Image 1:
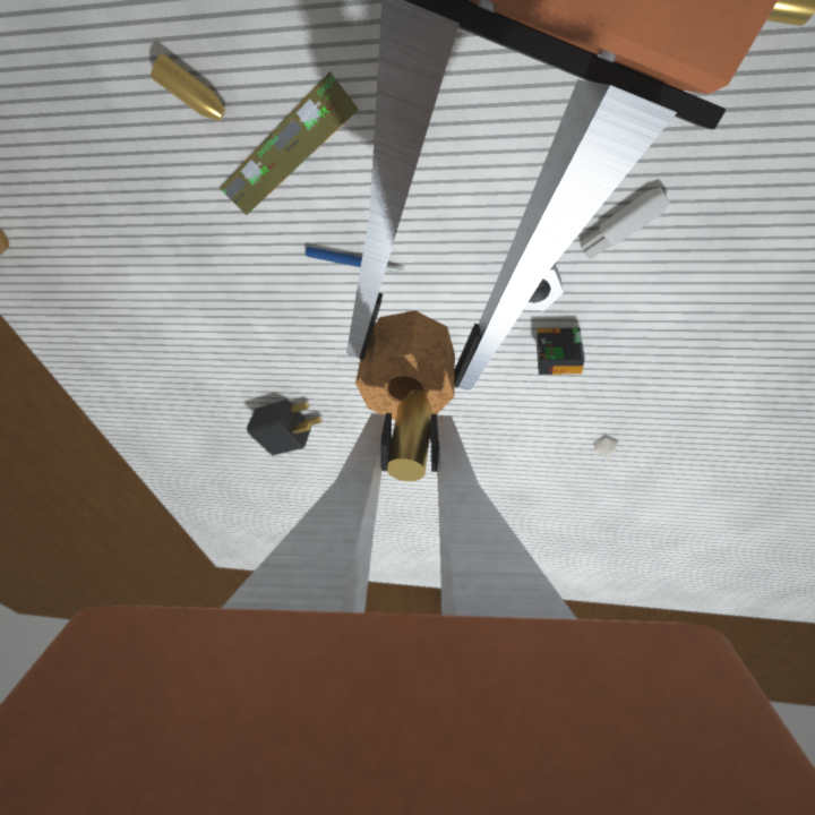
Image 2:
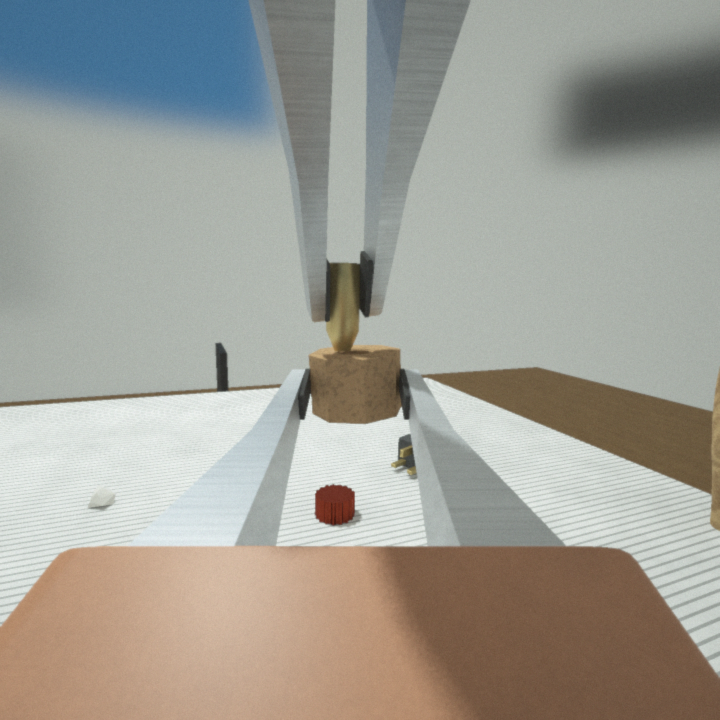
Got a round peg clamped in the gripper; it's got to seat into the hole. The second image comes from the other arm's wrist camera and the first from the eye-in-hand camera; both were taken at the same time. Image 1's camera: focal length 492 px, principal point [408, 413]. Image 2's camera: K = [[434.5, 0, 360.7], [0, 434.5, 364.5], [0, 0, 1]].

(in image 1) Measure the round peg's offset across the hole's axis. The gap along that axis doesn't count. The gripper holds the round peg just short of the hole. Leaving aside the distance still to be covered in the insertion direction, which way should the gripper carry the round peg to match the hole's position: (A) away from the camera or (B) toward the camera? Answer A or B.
B
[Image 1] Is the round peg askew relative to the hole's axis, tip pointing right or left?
Right
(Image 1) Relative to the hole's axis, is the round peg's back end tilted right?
No
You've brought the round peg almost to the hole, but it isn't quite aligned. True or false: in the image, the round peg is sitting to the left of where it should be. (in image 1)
False
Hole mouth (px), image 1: [404, 390]
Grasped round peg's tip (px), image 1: [417, 395]
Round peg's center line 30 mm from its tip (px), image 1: [408, 452]
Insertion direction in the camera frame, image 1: [0.07, -0.75, 0.65]
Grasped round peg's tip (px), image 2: [342, 350]
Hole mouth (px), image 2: [355, 351]
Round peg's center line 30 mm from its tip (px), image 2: [343, 282]
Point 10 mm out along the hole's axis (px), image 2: [354, 329]
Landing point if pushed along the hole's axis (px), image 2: [342, 351]
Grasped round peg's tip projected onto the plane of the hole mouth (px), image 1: [418, 394]
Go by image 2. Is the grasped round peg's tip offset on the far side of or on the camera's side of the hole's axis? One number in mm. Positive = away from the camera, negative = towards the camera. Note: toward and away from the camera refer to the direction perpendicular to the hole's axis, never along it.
0
